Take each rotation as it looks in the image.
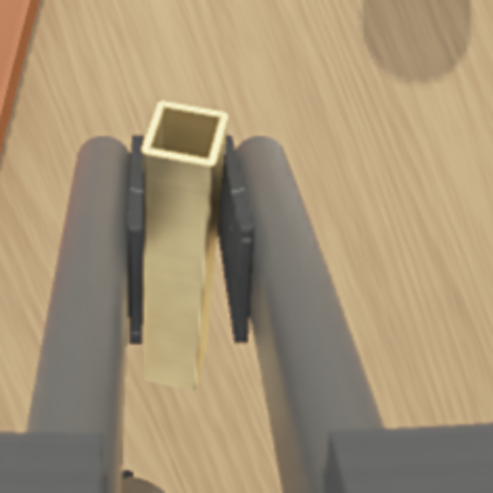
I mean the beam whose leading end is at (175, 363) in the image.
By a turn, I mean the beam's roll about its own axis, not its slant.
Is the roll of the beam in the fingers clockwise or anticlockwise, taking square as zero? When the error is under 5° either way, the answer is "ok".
clockwise
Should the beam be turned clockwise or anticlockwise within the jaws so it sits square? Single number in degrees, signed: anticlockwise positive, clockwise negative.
14
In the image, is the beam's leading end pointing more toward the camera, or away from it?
away
